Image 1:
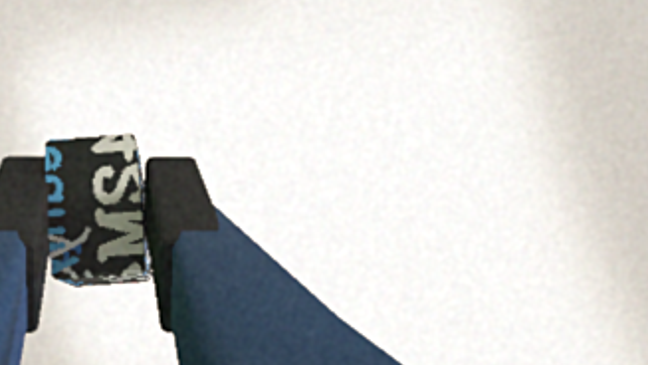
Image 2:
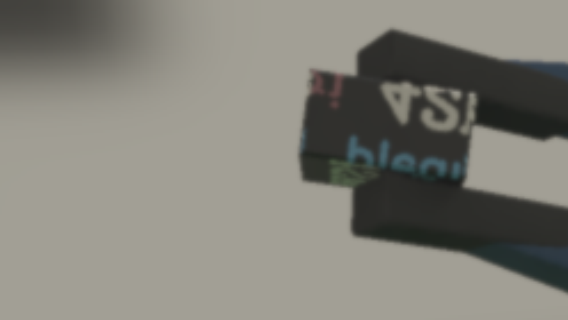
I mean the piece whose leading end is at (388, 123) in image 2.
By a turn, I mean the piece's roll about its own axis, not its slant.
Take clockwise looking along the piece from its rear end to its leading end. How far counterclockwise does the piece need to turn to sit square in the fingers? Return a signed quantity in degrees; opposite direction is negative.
-5

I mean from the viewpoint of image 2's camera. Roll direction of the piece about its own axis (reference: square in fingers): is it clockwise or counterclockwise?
Clockwise

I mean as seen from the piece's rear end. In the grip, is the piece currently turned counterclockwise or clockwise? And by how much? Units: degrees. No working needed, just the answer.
Counterclockwise, 5 deg

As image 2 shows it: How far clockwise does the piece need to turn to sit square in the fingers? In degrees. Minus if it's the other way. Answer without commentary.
-5
